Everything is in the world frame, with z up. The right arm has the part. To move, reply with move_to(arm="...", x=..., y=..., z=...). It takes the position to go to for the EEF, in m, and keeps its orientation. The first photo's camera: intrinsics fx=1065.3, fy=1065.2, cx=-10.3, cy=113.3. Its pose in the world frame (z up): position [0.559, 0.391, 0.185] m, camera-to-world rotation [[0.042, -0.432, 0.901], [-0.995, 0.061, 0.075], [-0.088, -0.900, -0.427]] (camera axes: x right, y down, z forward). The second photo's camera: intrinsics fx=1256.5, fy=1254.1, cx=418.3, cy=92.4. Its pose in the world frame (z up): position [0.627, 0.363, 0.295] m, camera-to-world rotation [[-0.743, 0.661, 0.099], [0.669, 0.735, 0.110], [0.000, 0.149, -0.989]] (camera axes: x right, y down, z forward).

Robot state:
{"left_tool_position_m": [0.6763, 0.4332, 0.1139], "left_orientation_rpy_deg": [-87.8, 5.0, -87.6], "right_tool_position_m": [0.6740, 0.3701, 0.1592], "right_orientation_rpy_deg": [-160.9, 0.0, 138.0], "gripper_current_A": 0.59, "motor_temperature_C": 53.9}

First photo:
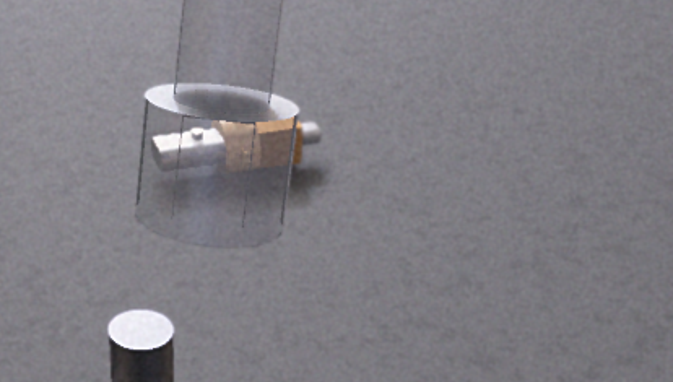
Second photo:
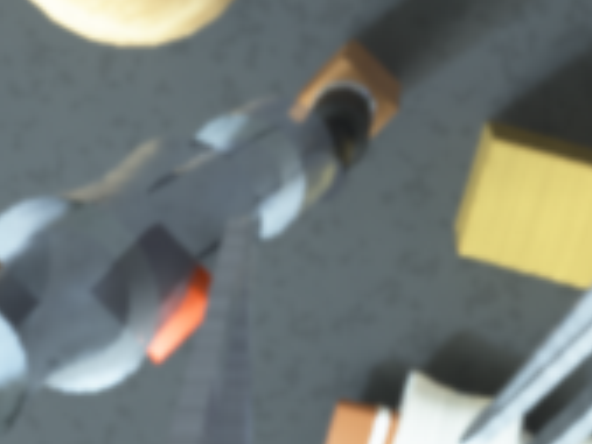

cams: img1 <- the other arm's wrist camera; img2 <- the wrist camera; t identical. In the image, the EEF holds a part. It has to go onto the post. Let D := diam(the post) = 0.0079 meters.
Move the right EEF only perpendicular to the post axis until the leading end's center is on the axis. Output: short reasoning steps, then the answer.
Now at [0.6740, 0.3701, 0.1592]
Move by [0.0012, 0.0079, 0.0000]
x: 0.6740 + 0.0012 = 0.6752
y: 0.3701 + 0.0079 = 0.3780
z: 0.1592 + 0.0000 = 0.1592
=> move_to(arm="right", x=0.6752, y=0.3780, z=0.1592)
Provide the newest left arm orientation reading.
[-87.8, 5.0, -87.6]
